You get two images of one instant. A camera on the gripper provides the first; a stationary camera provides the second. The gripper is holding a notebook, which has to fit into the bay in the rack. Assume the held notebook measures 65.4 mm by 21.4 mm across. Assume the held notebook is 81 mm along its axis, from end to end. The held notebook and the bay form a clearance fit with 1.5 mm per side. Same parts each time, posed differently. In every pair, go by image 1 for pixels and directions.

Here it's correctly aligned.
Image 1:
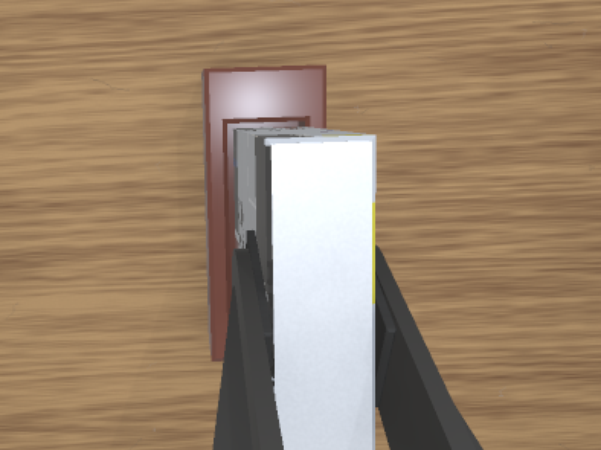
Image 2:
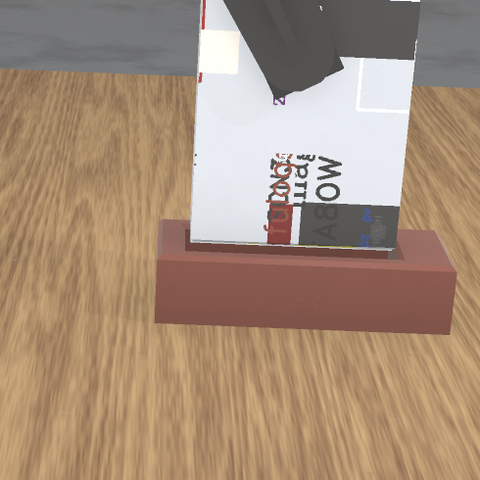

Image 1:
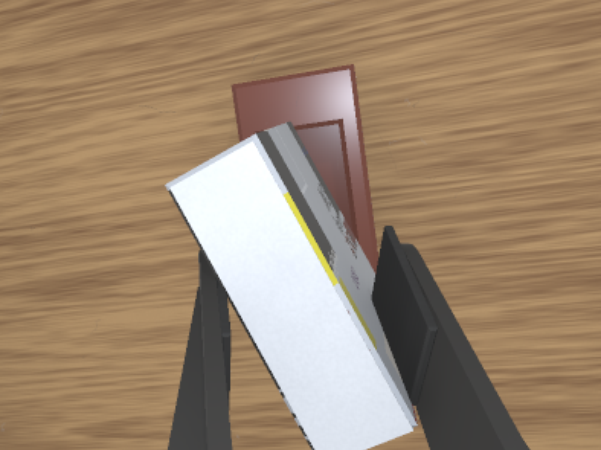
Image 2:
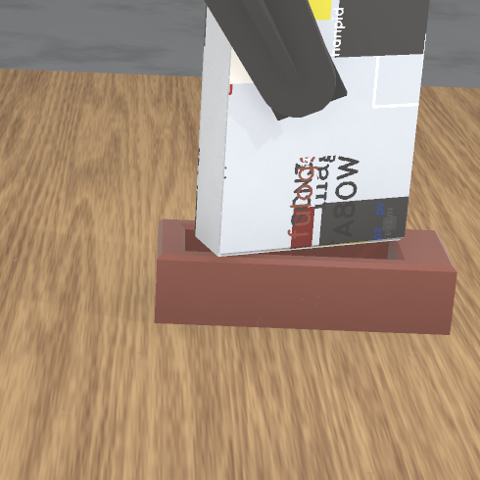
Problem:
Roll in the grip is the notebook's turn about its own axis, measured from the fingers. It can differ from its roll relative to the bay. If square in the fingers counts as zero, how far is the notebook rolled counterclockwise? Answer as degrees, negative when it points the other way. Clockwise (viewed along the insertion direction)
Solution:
+28
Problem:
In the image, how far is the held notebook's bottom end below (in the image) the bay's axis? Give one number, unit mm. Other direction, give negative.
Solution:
-3
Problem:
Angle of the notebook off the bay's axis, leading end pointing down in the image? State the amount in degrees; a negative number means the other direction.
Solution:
0
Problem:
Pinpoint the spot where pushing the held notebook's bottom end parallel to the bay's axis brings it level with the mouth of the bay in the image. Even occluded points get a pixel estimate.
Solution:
(311, 228)

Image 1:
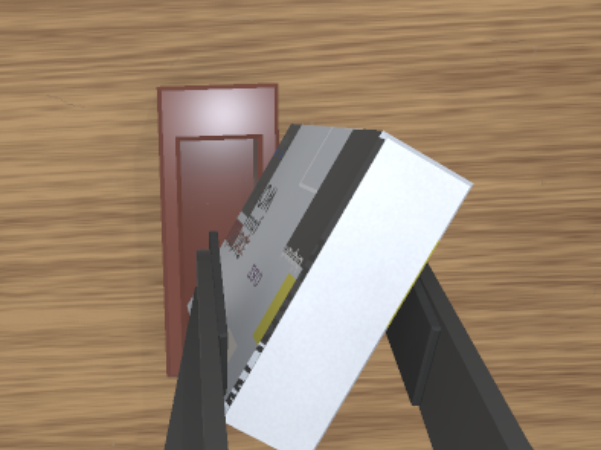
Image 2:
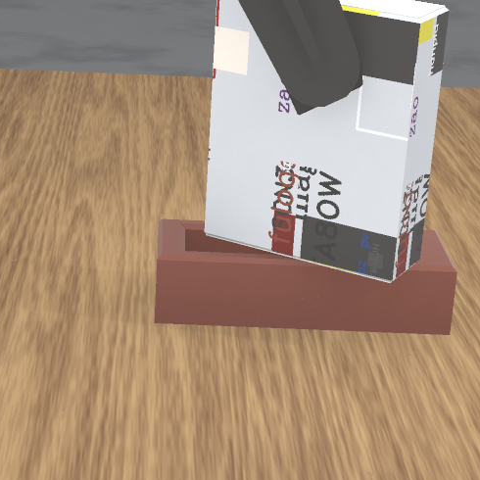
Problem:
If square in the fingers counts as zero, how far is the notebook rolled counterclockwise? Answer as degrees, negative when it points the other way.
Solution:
-31
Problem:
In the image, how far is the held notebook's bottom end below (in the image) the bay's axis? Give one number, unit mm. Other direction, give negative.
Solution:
-6
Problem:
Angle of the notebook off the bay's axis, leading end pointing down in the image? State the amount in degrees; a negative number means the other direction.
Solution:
0
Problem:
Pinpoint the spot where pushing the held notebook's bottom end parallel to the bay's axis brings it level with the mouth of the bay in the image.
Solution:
(266, 230)

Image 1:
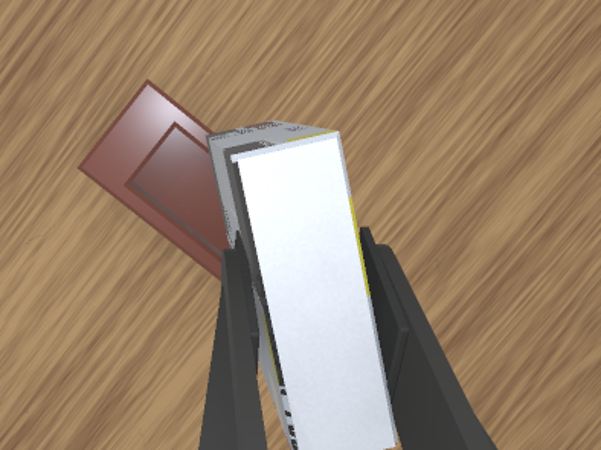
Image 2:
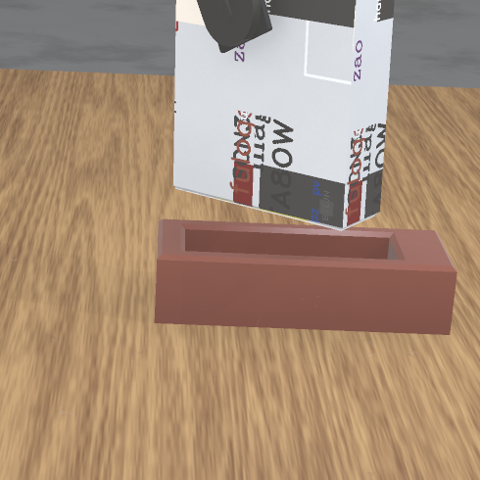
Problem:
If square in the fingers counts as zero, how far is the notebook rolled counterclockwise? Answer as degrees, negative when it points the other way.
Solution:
+11
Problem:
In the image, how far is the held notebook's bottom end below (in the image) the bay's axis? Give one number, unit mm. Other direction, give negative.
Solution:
+1
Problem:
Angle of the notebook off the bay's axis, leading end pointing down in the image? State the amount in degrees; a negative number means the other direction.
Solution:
-1
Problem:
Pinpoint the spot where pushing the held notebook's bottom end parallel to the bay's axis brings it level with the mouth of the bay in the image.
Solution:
(255, 221)

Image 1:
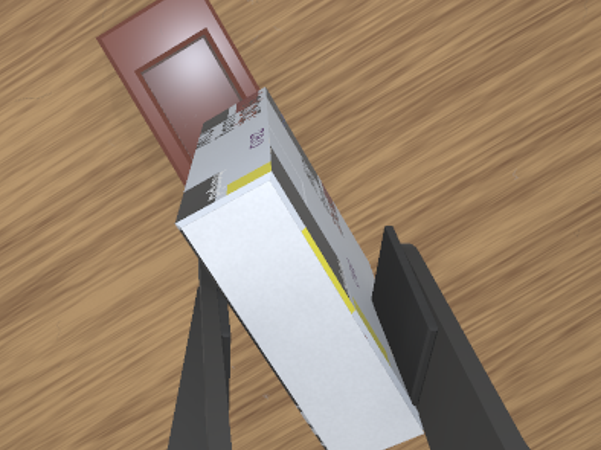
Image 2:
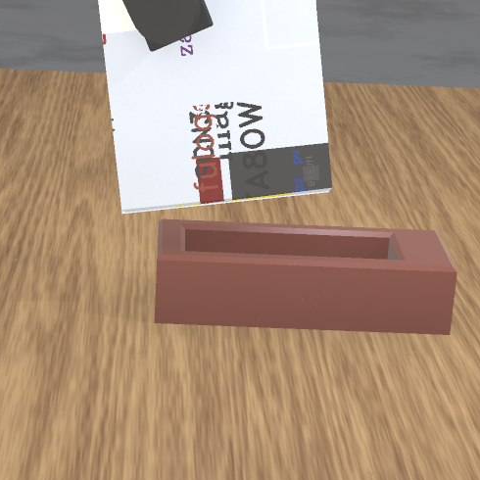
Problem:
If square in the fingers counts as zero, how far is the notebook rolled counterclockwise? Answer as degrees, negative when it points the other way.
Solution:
+30
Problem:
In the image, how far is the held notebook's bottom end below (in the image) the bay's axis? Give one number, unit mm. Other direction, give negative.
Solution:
+15
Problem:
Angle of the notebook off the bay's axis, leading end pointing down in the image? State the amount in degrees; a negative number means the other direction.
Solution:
-14
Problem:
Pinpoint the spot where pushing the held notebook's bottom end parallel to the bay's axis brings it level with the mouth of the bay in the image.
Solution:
(280, 187)

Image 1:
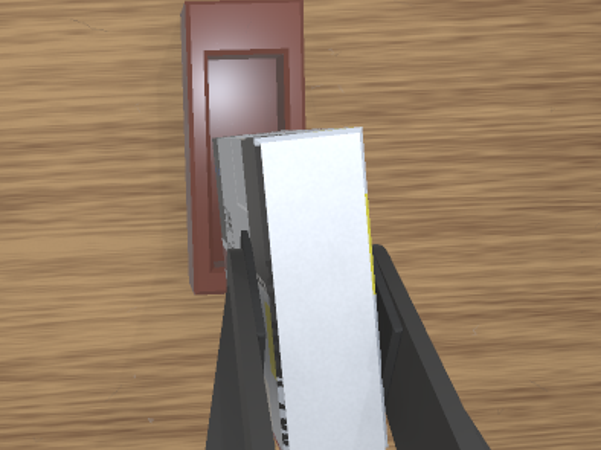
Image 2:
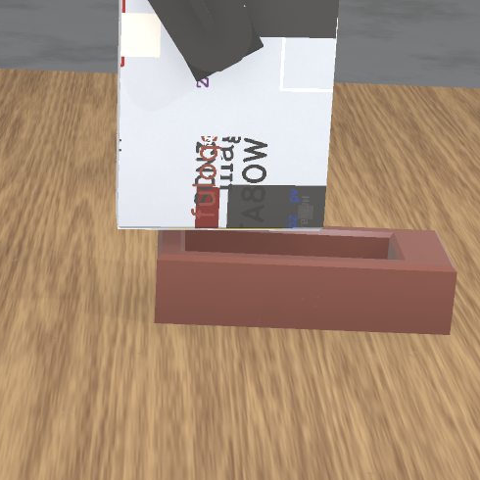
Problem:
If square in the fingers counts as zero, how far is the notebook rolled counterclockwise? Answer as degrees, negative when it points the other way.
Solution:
+4
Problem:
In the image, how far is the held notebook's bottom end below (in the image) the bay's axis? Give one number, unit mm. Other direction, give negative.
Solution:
+24
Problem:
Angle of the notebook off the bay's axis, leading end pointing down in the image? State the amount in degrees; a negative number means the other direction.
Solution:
-1
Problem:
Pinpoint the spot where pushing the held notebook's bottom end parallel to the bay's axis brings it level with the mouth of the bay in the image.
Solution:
(252, 235)
